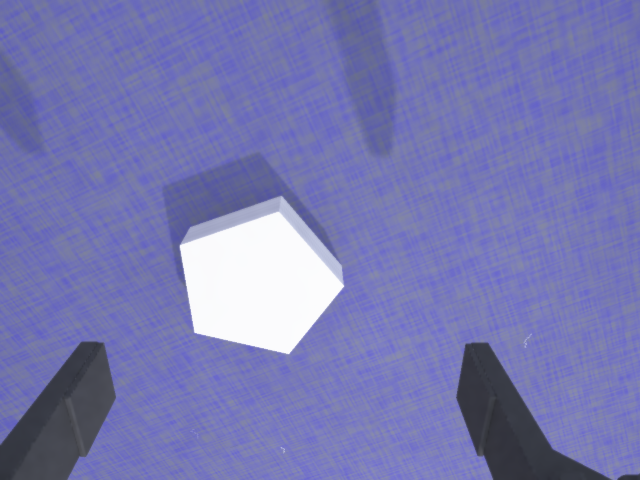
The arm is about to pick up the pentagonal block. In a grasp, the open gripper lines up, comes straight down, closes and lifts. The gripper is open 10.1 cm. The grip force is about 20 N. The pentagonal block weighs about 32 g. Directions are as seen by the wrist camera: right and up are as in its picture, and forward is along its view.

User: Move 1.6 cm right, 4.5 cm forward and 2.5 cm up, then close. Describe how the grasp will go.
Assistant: A finger hits the pentagonal block on the way in.
